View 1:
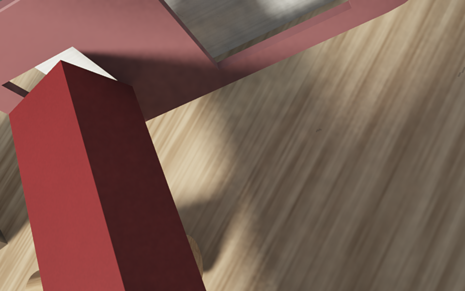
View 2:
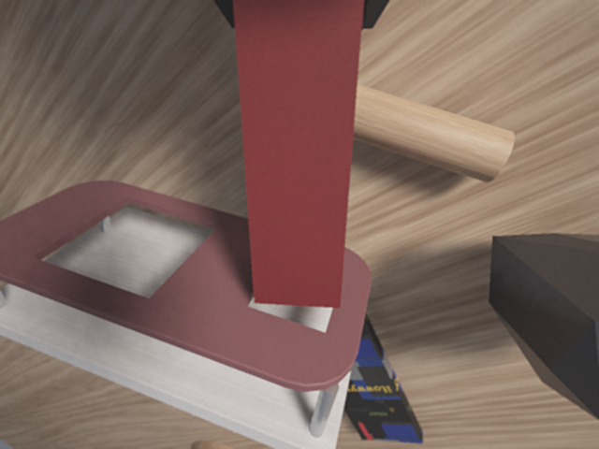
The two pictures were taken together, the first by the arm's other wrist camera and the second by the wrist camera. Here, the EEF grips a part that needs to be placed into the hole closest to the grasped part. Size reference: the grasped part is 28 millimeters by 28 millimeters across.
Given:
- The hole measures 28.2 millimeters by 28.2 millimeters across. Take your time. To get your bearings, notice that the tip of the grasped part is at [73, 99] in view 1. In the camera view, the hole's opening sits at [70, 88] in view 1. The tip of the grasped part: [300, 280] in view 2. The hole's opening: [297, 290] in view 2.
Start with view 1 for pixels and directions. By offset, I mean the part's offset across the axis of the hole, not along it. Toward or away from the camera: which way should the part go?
Toward the camera

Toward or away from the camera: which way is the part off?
Away from the camera

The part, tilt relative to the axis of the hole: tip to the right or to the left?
left

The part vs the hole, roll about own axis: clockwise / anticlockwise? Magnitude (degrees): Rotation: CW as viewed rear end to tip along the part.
12° anticlockwise
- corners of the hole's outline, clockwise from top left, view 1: [1, 85], [72, 46], [131, 90], [68, 121]
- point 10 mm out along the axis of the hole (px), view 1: [70, 113]
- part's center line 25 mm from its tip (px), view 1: [91, 164]
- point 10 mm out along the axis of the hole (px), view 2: [300, 269]
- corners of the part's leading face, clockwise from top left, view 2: [268, 257], [338, 260], [340, 308], [254, 303]
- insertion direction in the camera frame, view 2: [-0.13, 0.82, 0.56]
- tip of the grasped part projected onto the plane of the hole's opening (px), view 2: [298, 287]
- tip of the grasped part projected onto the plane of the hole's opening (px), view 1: [72, 90]

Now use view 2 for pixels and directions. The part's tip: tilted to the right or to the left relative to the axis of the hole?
right

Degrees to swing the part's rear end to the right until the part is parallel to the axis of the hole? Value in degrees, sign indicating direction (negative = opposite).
+8
